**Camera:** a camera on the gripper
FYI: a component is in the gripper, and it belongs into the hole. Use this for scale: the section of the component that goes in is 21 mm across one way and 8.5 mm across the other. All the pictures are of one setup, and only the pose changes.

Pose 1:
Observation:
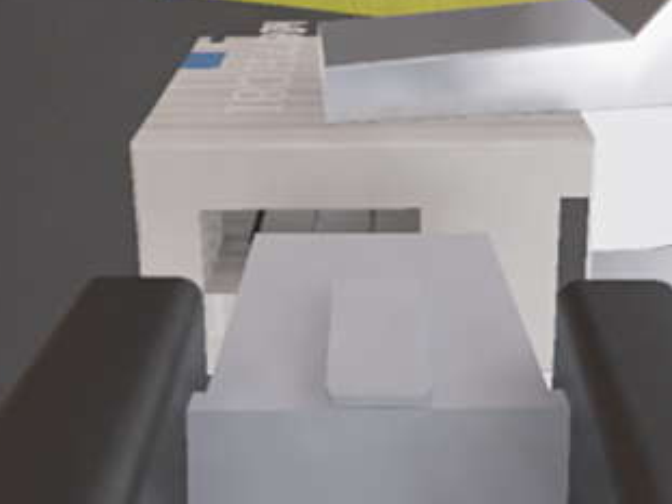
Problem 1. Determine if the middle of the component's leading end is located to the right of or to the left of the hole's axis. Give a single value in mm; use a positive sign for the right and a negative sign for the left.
6.0

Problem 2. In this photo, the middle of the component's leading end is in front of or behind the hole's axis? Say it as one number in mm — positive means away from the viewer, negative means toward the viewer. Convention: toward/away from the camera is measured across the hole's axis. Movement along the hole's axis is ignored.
-1.9
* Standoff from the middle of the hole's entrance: 7.0 mm

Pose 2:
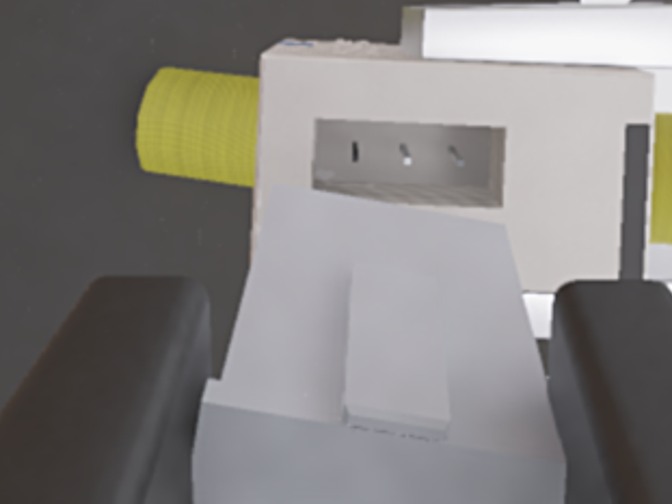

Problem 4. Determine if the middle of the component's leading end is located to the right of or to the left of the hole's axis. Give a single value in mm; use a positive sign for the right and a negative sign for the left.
-3.7

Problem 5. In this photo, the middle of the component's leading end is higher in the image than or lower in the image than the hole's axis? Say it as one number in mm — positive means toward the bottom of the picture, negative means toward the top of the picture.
3.6

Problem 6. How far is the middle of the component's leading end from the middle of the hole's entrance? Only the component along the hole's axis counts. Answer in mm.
Unclear from nearly end-on: probably 12 to 24 mm. A look from the side would help.

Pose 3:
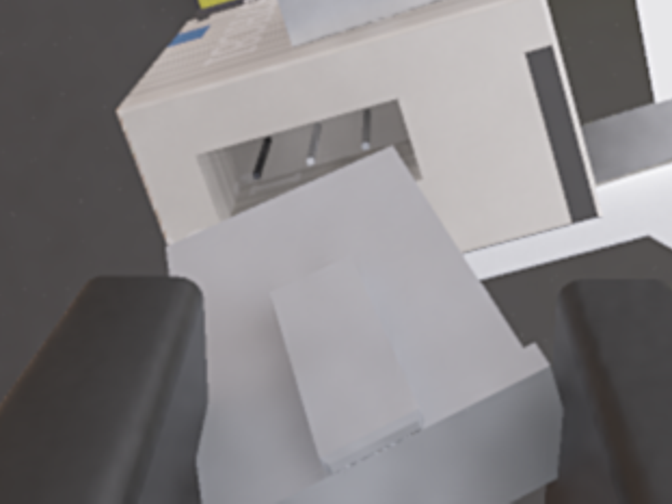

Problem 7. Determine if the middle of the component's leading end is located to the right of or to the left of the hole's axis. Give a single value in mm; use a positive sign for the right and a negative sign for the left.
0.0

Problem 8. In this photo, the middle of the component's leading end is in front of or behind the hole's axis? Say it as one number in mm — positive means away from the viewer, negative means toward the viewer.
-0.1
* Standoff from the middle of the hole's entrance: 13.6 mm

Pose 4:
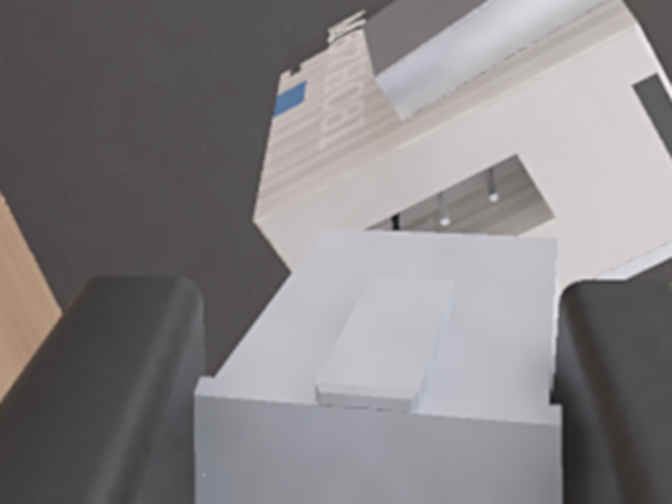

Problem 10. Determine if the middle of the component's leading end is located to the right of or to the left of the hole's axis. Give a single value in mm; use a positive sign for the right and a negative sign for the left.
-1.1

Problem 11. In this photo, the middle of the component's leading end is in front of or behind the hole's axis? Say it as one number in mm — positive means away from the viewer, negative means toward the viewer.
-5.3
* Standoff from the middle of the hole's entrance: 14.1 mm
